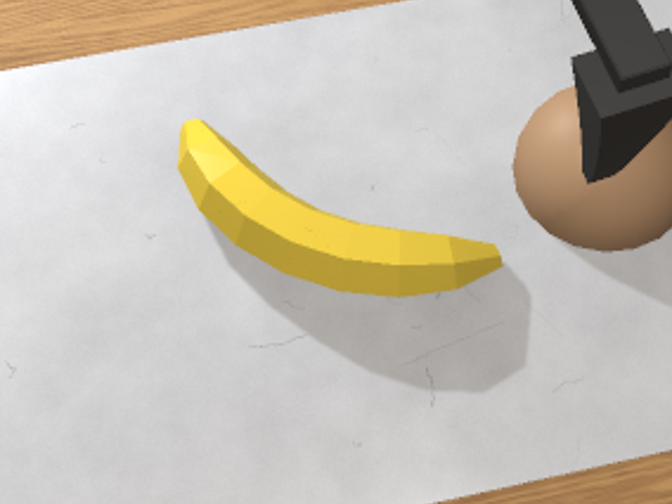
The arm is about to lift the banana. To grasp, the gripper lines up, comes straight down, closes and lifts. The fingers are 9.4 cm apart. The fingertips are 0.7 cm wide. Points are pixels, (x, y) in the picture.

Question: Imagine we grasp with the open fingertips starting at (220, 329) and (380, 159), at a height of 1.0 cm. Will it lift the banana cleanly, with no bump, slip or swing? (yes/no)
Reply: yes
